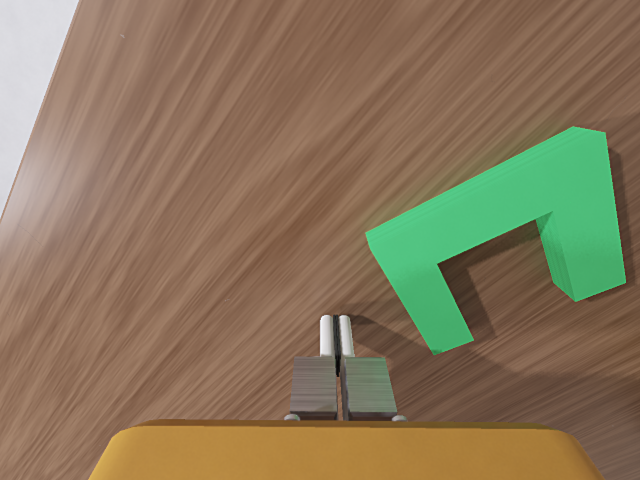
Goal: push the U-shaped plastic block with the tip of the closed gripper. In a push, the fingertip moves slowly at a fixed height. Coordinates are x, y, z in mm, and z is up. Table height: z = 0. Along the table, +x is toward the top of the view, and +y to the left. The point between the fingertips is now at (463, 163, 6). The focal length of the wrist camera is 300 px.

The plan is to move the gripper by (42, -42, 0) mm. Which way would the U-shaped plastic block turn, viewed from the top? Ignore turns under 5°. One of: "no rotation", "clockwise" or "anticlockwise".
clockwise

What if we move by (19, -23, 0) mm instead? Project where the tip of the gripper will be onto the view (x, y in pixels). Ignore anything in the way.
(382, 295)

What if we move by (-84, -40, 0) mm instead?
(394, 421)

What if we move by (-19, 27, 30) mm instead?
(277, 403)

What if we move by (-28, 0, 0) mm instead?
(333, 361)

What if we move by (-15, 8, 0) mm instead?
(320, 344)

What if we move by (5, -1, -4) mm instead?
(336, 311)
